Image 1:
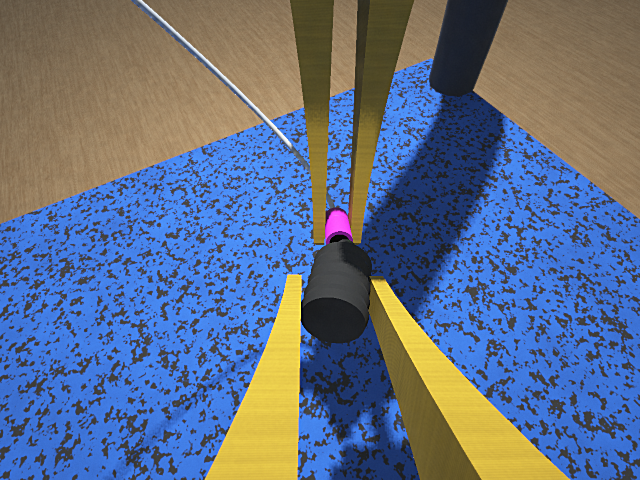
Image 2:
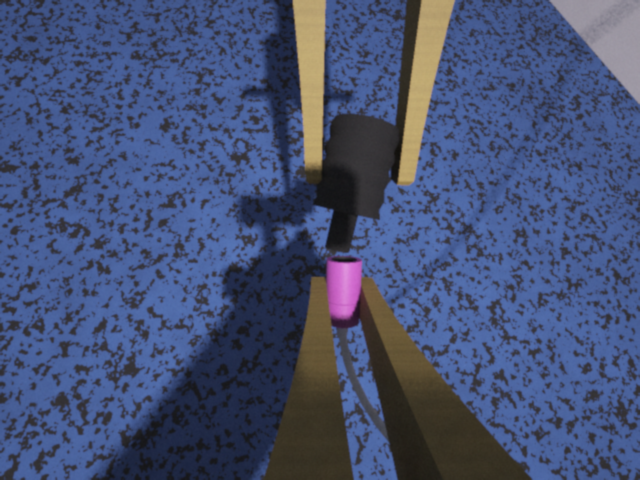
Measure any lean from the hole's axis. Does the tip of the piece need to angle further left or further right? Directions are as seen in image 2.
Further right
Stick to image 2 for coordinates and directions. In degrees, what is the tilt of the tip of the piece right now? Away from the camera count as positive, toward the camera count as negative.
-3°
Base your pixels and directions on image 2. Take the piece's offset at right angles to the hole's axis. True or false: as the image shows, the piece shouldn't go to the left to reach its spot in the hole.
True
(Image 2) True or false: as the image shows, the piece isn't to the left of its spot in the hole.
False
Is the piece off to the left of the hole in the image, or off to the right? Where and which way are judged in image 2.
It's off to the left.
